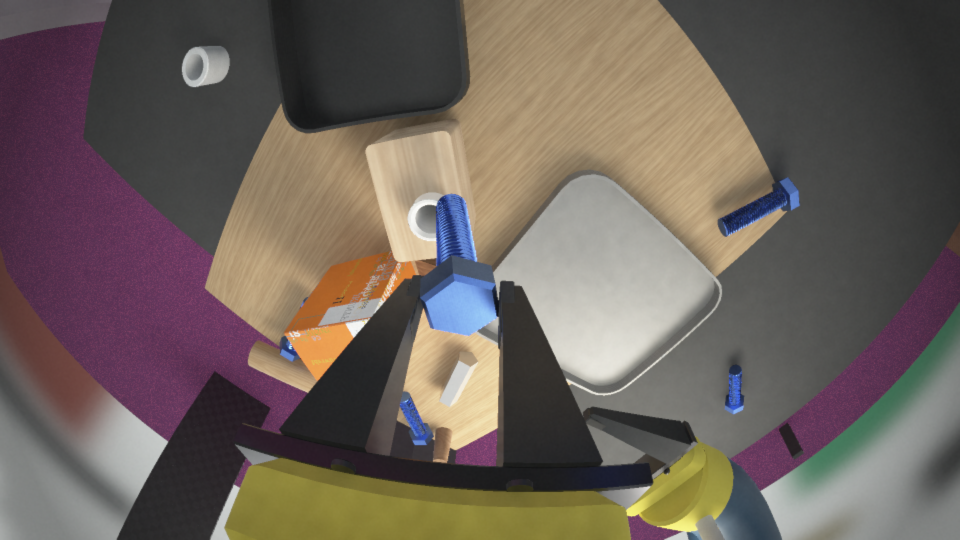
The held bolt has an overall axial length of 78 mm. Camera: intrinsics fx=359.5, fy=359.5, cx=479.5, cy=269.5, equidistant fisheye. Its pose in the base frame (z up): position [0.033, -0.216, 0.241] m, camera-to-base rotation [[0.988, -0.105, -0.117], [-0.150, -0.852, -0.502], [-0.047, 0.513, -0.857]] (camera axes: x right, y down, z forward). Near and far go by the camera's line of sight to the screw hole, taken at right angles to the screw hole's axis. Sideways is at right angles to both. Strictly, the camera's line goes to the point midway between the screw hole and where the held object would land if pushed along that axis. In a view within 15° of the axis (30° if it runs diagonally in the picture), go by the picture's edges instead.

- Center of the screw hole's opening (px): (430, 220)
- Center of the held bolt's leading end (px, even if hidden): (451, 207)
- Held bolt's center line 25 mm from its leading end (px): (453, 231)
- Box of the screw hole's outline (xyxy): [414, 205, 445, 235]
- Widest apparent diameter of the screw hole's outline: 32 px
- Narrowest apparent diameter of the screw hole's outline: 29 px
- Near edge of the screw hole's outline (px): (435, 207)
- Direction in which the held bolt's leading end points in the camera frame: [-0.11, -0.58, 0.80]
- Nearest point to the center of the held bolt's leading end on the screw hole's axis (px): (427, 225)
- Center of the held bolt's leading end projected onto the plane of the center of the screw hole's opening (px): (452, 202)

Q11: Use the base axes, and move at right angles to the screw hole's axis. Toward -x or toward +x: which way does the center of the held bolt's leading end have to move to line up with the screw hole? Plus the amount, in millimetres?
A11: 14 mm -x

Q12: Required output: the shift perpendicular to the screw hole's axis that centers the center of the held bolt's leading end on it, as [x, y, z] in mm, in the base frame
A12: [-14.1, -8.4, 0.0]

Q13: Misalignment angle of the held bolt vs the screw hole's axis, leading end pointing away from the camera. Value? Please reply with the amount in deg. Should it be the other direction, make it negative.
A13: -1

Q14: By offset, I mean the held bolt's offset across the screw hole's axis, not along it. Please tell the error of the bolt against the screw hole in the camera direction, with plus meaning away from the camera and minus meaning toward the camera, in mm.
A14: -14 mm

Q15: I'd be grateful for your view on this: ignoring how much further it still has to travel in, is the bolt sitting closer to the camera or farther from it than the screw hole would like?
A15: closer

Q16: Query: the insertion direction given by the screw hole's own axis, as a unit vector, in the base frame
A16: [0.00, 0.00, -1.00]

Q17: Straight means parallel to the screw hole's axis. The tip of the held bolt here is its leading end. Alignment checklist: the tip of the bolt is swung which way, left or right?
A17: left

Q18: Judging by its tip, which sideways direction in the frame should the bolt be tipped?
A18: Right

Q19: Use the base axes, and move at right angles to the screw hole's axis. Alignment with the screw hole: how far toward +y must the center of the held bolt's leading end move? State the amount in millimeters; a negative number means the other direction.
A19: -8

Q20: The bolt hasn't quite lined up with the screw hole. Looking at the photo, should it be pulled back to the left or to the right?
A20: It should be pulled back to the left.
